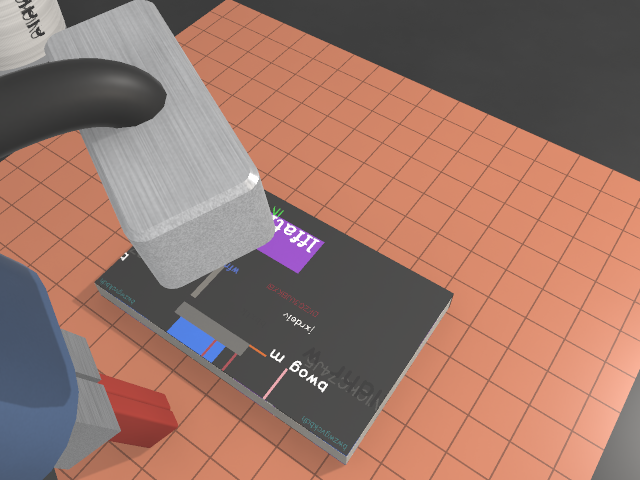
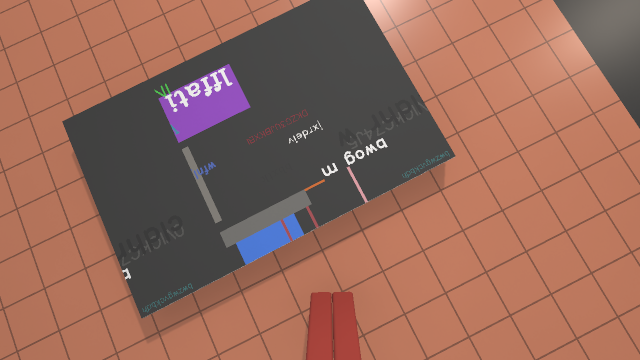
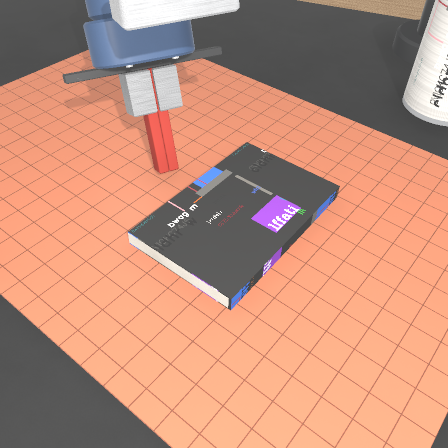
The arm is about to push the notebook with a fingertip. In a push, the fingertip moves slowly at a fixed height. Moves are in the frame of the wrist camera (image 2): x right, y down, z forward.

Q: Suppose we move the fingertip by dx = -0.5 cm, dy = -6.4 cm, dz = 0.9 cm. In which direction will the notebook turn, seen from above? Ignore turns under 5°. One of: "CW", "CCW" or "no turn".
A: CCW

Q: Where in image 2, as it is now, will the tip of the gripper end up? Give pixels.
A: (319, 148)

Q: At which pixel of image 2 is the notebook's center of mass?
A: (256, 141)
